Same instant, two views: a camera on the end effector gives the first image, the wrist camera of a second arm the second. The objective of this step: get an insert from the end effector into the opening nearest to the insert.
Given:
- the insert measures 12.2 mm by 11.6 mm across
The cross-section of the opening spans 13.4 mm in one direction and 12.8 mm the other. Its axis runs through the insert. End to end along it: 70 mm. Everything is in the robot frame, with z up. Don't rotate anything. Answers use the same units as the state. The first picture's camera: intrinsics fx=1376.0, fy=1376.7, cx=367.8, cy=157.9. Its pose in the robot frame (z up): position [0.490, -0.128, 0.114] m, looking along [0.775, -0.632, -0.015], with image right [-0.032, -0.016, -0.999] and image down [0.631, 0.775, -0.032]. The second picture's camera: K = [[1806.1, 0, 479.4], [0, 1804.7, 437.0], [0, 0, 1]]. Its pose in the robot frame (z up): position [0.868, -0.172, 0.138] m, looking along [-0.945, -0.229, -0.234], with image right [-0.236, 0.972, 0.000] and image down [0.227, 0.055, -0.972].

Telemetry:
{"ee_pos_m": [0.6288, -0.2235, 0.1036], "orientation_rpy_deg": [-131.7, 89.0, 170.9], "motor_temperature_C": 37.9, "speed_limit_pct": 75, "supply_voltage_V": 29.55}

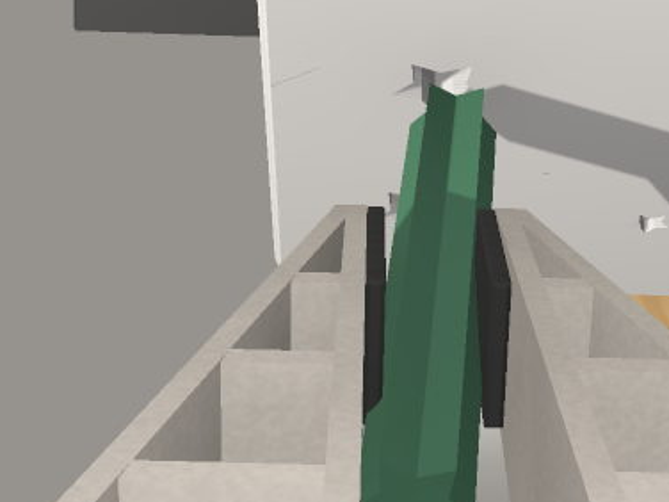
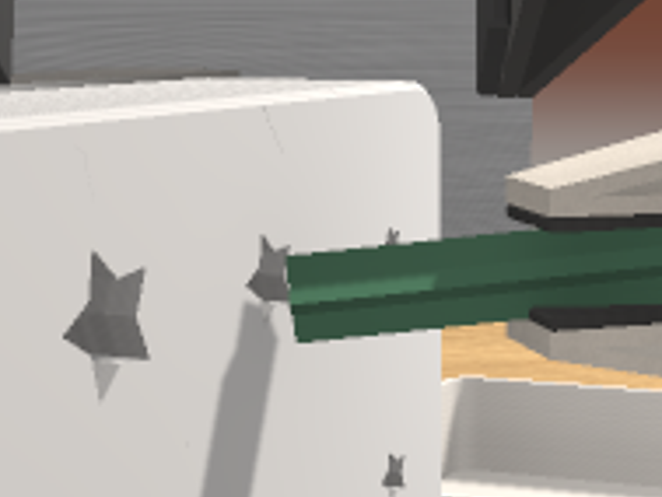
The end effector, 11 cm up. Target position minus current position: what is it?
[0.0000, 0.0000, 0.1100]
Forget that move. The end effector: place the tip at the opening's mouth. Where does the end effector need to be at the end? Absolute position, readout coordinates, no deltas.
[0.6269, -0.2271, 0.1058]
